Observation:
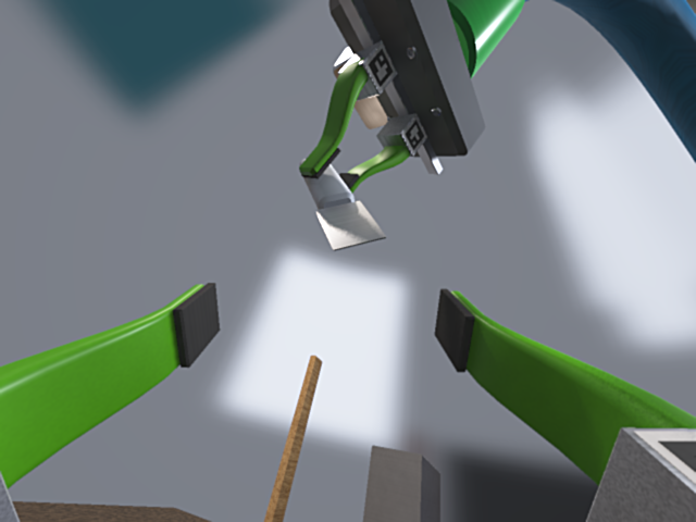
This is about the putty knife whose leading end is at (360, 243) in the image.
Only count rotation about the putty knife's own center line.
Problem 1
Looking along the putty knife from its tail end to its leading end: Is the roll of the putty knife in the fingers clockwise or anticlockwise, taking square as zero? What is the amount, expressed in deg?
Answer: anticlockwise, 31 degrees
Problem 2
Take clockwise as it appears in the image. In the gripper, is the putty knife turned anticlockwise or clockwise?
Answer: clockwise
